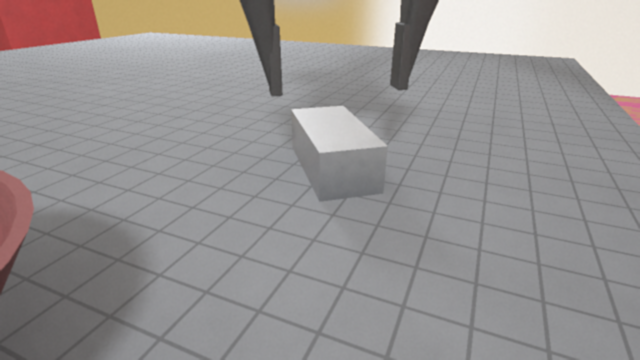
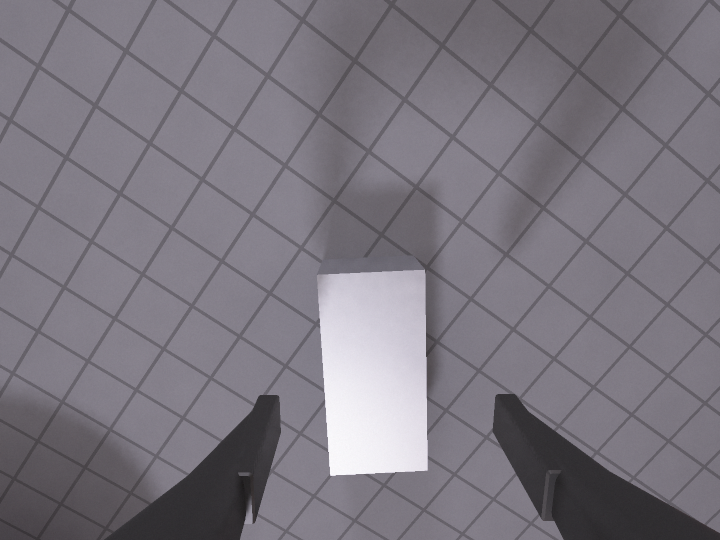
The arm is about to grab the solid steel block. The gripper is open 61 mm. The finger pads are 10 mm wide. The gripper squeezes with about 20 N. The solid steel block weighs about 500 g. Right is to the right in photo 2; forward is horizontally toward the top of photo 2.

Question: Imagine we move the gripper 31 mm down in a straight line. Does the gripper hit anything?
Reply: No
